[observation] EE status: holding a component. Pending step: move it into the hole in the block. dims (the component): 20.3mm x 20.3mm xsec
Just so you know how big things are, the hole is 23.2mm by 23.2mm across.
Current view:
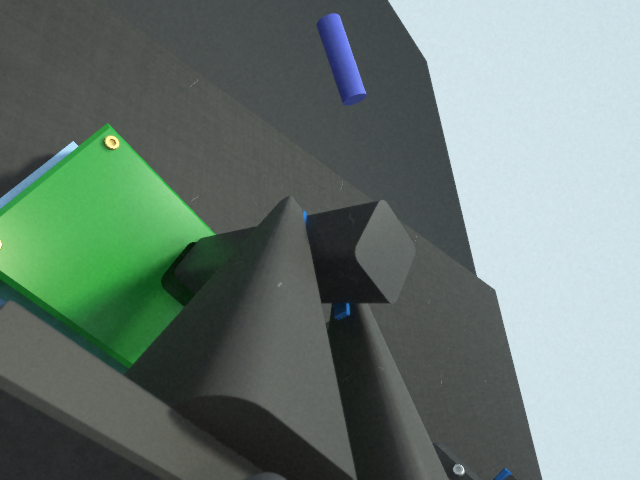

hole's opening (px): x=197, y=278
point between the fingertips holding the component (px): x=319, y=239

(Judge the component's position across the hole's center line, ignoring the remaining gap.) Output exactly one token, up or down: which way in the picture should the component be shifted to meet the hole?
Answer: down

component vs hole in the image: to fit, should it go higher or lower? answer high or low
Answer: low

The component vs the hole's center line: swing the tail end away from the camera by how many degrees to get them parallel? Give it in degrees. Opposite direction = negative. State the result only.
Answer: 1

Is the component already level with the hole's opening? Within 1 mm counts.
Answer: yes
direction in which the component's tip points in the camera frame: [-0.72, 0.11, 0.69]
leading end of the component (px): x=206, y=270
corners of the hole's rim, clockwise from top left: x=193, y=237, x=232, y=275, x=200, y=320, x=156, y=283

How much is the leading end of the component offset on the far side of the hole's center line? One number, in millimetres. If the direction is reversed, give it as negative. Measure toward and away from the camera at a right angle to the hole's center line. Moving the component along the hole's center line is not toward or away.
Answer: 4

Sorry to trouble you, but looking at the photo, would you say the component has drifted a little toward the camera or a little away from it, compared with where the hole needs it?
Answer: away
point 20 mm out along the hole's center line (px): x=226, y=276
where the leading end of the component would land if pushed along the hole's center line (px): x=205, y=270
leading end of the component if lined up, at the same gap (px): x=197, y=278
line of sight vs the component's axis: 31°
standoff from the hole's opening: 0 mm
